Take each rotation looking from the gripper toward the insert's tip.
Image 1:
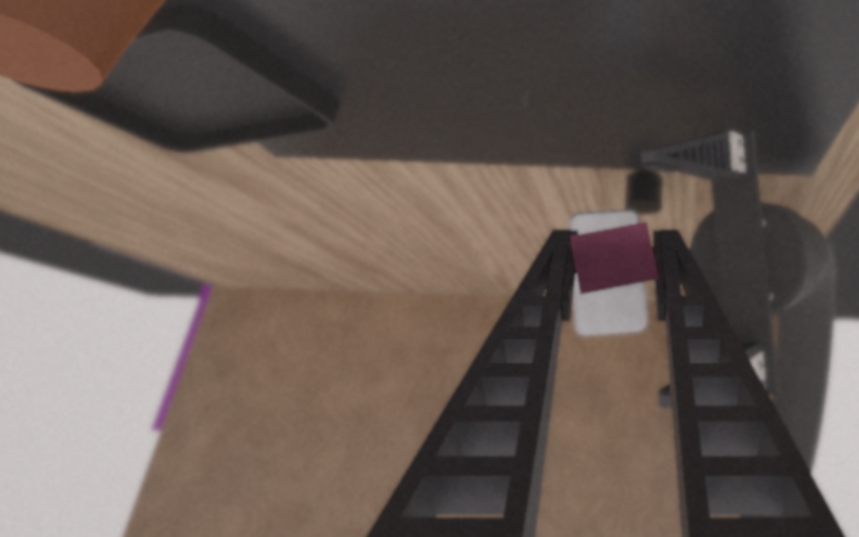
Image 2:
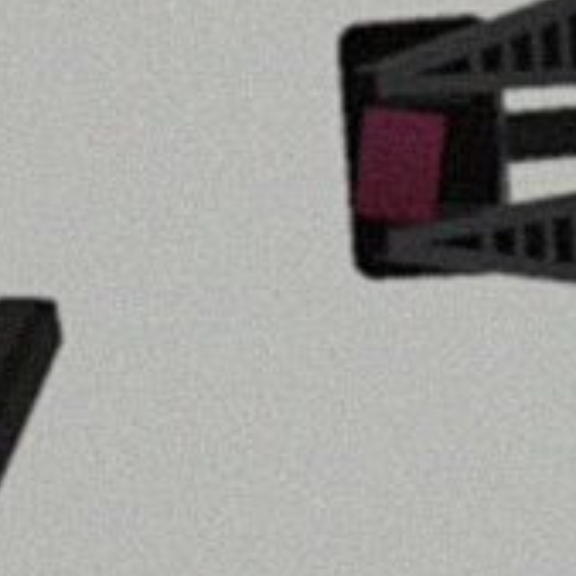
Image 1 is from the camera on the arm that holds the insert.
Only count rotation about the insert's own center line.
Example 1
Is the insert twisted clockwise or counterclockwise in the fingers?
Counterclockwise
